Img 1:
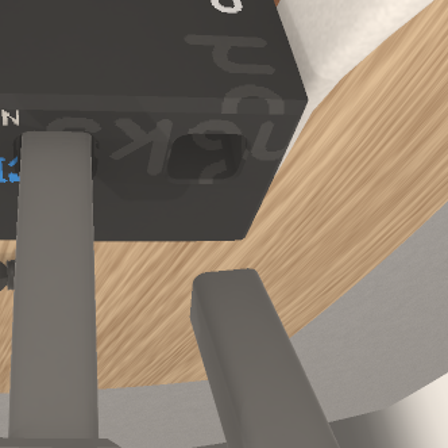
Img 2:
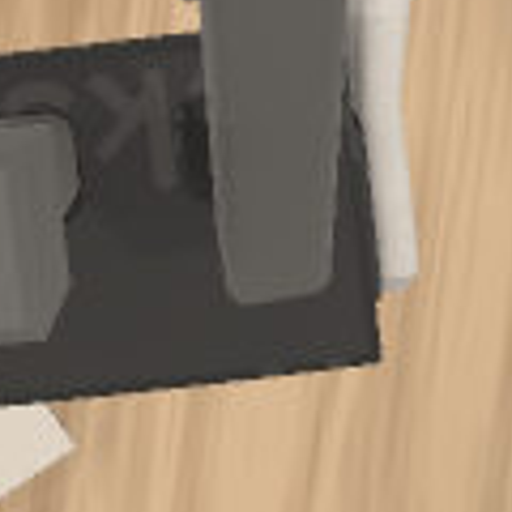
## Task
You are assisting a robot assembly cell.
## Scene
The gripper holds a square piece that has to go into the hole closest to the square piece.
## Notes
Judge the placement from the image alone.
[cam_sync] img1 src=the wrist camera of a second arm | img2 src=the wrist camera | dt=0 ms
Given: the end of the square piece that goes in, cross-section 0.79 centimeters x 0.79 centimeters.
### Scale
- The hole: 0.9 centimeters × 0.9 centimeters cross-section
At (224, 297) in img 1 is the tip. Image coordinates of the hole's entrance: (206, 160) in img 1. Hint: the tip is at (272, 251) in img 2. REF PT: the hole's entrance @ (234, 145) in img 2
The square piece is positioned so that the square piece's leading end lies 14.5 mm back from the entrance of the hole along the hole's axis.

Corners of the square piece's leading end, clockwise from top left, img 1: (193, 273), (260, 267), (252, 319), (188, 326)
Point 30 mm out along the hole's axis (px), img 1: (242, 409)
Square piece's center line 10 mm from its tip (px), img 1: (246, 354)
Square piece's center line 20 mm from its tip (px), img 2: (272, 151)
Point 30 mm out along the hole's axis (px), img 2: (242, 177)
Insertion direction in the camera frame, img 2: [-0.03, 0.11, 0.99]
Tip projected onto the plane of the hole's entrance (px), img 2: (266, 230)
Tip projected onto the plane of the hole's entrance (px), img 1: (209, 195)
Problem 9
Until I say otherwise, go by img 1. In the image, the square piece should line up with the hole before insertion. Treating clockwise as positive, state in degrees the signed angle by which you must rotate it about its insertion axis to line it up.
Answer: +3°
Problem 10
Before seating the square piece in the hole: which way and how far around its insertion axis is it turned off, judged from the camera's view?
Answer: counterclockwise 3°
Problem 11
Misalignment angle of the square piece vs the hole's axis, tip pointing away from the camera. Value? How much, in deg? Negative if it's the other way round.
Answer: 26
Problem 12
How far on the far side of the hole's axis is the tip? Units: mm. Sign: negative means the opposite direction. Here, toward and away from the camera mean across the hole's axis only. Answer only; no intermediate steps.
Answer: 7.6
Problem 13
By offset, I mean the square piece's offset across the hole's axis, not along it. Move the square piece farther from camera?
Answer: No
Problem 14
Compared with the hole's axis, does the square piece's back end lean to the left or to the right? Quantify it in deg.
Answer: 9° right
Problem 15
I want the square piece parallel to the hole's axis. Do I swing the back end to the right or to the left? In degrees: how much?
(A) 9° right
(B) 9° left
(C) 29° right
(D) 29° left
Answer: B
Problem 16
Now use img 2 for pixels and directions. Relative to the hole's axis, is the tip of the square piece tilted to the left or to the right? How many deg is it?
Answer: 2° right
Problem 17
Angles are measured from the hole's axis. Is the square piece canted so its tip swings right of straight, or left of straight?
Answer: Right
